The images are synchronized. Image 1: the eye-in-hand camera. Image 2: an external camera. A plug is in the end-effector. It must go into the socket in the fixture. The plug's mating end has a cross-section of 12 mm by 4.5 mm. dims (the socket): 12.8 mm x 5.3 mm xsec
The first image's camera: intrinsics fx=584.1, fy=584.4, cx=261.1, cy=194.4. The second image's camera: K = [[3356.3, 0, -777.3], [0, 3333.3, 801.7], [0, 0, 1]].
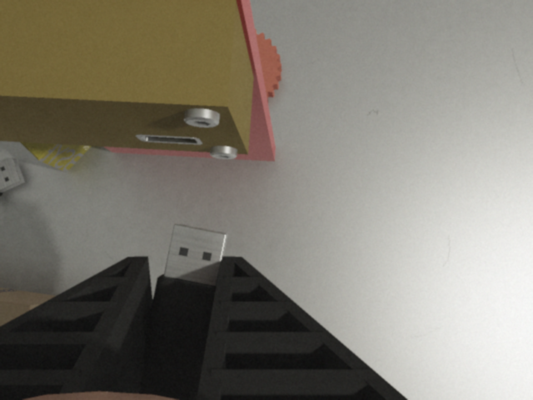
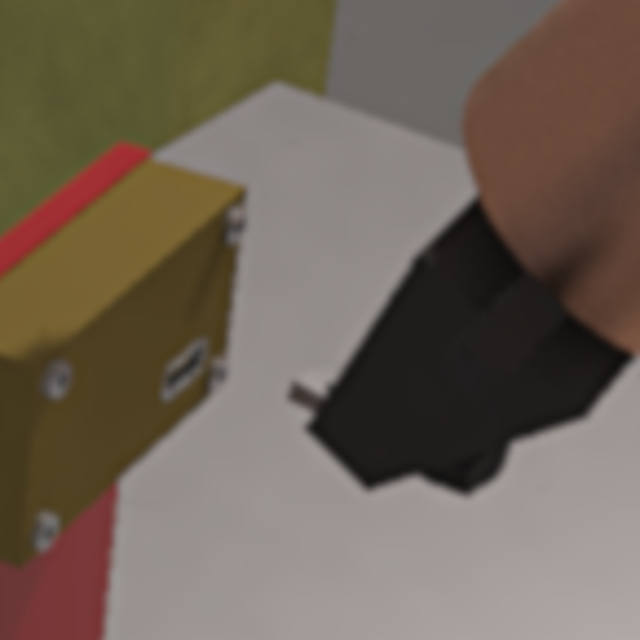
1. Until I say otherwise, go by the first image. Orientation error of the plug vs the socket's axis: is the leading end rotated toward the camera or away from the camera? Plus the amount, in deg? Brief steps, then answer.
If it were straight, the plug would be seen about 87° from end-on
It's seen about 93° from end-on
Its tail end leans 93 - 87 = 6° away from the camera, so its leading end points toward the camera
So: 6° toward

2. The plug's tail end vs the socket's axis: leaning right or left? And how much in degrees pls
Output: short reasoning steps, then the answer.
Leading end at (201, 228)
30 mm back along its center line: (175, 359)
If it were straight, that would be at (190, 364)
The difference has a component of 15.5 px left
At about 4.53 px/mm, that's 15.5 / 4.53 = 3.4 mm
Its tail end leans asin(3.4 / 30) = 7° that way, so its leading end points right
So: 7° left
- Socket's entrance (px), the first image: (169, 139)
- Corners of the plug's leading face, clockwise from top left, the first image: (173, 223), (177, 223), (228, 233), (226, 234)
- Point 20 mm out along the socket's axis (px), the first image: (161, 225)
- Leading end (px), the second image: (308, 378)
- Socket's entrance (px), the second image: (184, 369)
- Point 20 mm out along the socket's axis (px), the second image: (283, 401)
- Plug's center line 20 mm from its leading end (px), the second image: (400, 425)
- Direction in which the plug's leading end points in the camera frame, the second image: [-0.66, -0.50, 0.56]
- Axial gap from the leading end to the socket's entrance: 20.1 mm
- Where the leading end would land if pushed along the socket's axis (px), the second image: (209, 346)
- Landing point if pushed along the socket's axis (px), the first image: (208, 141)
